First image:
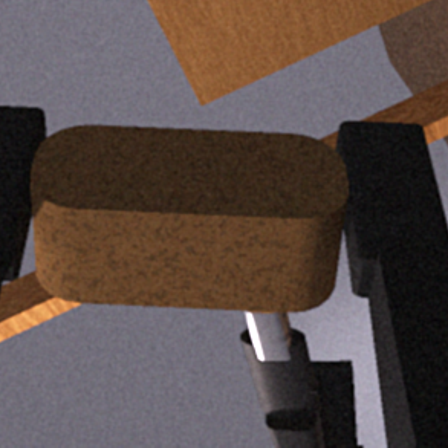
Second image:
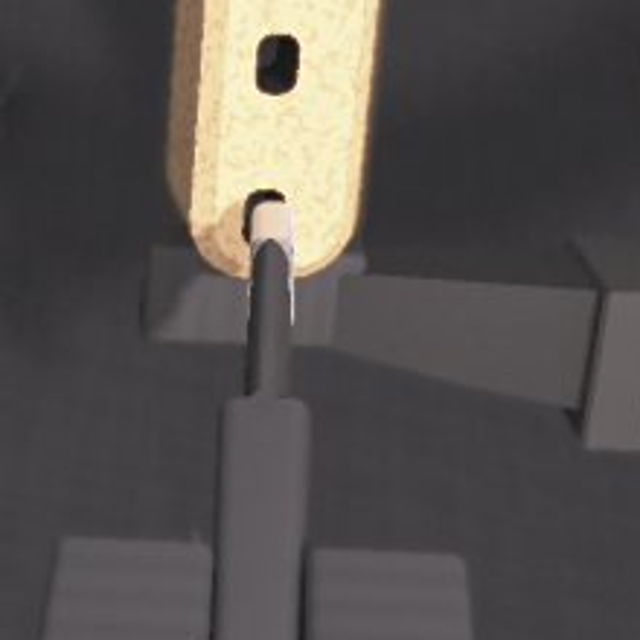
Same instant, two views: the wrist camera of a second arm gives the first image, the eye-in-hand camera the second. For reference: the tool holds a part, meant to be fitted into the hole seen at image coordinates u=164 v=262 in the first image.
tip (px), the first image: [263, 300]
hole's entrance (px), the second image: [277, 64]
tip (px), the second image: [273, 227]
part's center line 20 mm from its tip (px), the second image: [267, 363]
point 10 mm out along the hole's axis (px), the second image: [302, 96]
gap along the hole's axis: 6.5 mm
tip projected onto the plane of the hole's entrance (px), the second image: [258, 202]
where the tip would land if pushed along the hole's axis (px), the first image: [266, 263]
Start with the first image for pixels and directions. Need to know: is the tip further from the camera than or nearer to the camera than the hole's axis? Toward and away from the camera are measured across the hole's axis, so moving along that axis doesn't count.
further
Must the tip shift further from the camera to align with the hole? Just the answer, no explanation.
no
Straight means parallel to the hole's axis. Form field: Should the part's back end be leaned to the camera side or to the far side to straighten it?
The back end should be leaned 12.8° to the camera side.
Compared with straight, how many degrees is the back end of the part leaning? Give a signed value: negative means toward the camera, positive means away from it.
+12.8°
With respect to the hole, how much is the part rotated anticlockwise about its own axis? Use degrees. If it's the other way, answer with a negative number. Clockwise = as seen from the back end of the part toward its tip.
+6.7
